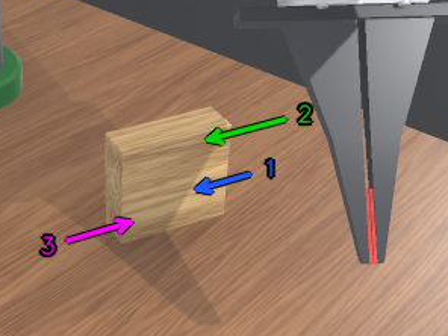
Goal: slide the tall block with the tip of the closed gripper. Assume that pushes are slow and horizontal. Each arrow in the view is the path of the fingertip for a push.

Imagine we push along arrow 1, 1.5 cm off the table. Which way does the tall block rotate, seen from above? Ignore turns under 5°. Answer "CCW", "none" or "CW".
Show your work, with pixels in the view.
The push goes from (249, 174) to (197, 189).
In the view, it goes mostly left.
The center of mass is at (166, 174). Projected to the push's height, it's at (165, 198).
The push's line passes through the center of mass.
Pushing left, through the center of mass, slides it with almost no turn.
Answer: none
